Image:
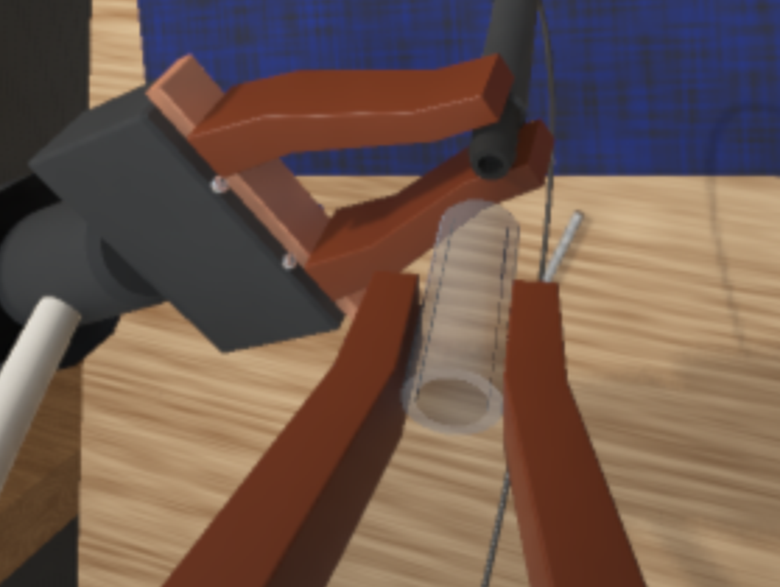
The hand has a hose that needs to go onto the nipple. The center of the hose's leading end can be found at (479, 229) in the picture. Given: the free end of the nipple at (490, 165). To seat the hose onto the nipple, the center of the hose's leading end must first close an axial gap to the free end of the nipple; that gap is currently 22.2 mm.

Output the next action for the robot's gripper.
It's lined up and straight, so guide it straight on.
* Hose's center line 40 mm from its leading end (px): (453, 397)
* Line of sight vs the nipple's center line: 40°
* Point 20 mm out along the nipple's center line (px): (481, 222)
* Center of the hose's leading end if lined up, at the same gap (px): (479, 229)
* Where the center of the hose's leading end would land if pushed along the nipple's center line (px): (490, 165)
